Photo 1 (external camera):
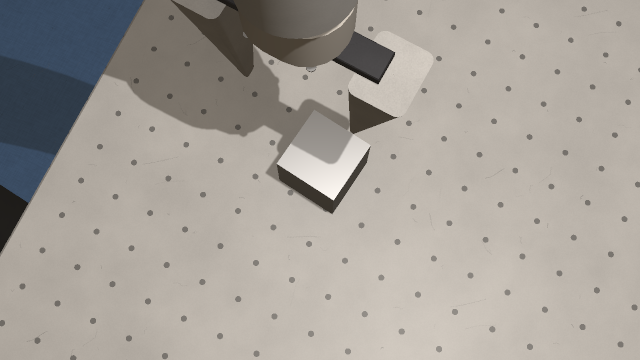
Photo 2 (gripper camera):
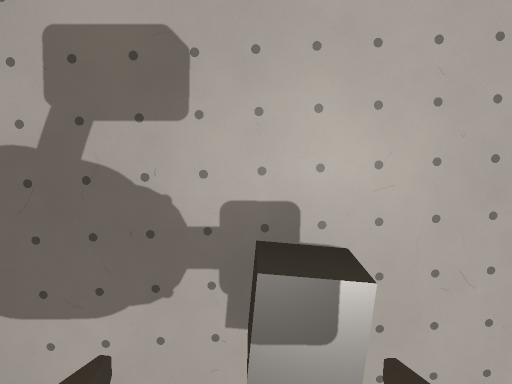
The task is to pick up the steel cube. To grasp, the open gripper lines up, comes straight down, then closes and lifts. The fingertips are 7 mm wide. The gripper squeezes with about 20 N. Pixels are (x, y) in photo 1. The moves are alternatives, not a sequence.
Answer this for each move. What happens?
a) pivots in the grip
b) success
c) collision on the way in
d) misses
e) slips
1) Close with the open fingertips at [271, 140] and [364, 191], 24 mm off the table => b
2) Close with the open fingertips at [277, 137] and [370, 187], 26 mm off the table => b
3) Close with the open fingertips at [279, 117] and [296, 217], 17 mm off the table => e
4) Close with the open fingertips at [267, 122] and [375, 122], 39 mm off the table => e
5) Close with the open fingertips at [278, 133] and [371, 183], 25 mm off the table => b
